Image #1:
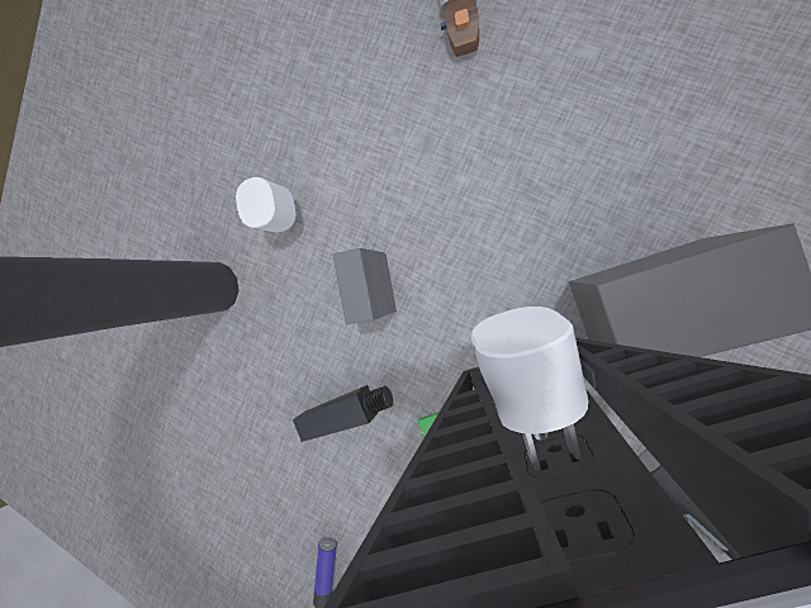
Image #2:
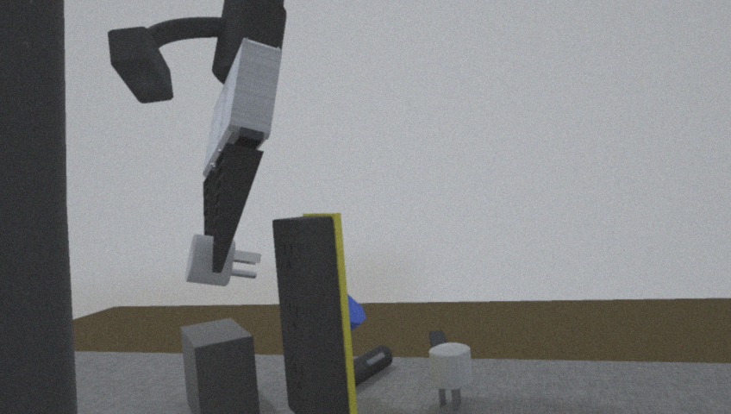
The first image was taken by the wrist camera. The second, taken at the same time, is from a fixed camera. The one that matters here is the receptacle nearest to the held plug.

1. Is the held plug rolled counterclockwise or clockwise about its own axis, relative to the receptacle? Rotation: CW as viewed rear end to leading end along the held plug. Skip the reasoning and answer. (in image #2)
Counterclockwise
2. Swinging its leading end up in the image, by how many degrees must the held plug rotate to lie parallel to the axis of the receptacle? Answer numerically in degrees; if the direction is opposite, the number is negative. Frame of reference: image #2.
16
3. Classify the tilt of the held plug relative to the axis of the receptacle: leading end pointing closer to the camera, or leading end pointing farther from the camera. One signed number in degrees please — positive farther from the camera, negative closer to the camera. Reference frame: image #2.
-5
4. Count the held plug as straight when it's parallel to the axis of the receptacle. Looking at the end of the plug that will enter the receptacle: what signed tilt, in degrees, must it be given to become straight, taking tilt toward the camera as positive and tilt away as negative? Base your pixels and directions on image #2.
-5°
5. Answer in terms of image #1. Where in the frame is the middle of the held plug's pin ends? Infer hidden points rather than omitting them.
(548, 447)
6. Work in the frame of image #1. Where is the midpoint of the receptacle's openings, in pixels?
(578, 522)
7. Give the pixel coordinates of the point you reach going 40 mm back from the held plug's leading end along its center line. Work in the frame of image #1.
(520, 340)
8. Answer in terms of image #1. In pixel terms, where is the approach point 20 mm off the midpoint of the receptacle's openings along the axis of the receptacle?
(554, 463)
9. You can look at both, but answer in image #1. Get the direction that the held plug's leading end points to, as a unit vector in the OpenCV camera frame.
[0.32, 0.91, 0.27]
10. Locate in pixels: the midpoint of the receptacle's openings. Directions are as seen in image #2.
(288, 256)
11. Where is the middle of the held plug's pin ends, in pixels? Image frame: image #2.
(257, 266)
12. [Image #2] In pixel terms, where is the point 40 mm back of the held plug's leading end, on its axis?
(196, 258)
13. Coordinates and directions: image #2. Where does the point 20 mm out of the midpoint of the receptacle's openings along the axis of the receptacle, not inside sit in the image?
(261, 260)
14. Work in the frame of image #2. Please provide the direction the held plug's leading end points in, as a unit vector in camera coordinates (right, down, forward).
[0.90, 0.18, 0.39]
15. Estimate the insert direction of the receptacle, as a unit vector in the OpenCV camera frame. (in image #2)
[0.86, -0.09, 0.50]
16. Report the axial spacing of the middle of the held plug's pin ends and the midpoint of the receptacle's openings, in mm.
23.6 mm
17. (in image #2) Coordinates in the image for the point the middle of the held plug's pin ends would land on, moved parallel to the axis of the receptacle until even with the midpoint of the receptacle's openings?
(289, 262)
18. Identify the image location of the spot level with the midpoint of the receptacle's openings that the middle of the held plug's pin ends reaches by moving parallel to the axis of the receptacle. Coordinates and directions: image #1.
(575, 514)
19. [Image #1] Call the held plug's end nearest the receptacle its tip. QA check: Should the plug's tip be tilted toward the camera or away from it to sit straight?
The tip should be tilted 16° toward the camera.
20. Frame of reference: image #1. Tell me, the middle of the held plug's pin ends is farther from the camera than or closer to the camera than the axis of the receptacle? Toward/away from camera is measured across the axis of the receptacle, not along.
Farther
